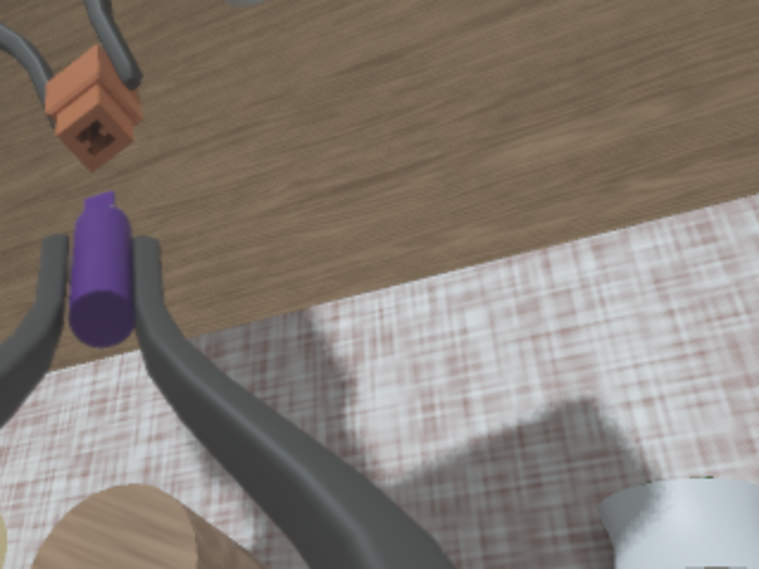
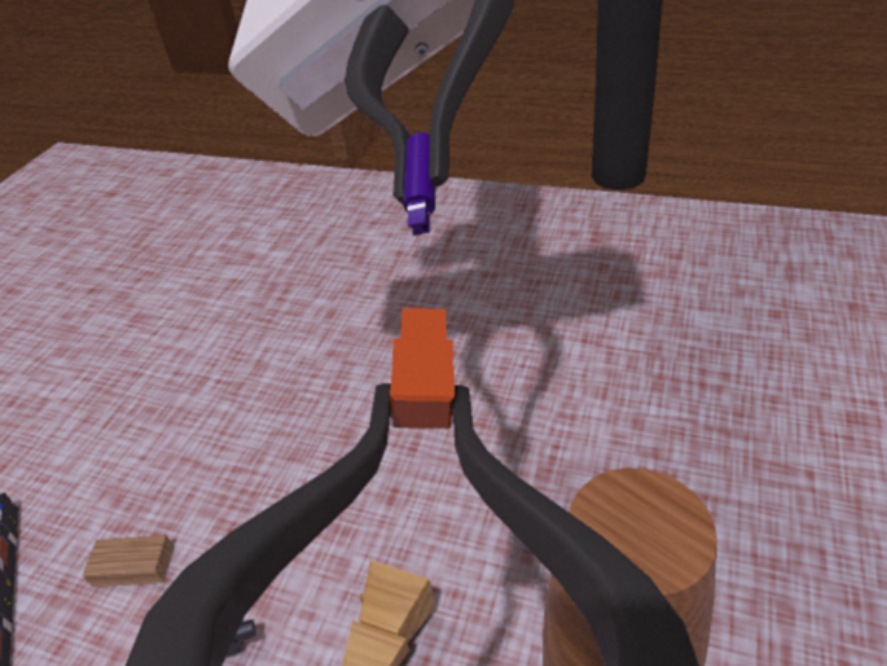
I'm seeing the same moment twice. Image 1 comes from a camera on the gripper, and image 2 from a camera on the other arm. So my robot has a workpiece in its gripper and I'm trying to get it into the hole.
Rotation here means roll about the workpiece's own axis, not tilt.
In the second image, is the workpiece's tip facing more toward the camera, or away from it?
Toward
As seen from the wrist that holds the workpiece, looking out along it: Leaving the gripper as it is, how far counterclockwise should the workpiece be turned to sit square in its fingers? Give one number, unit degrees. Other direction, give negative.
-21
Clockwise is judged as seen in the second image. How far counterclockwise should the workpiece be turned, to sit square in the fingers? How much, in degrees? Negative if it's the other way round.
21
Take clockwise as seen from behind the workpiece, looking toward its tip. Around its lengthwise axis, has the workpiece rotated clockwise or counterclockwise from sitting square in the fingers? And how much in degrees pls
Counterclockwise, 21°
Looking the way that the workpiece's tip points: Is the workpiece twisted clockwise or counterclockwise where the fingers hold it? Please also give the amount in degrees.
Counterclockwise, 21°
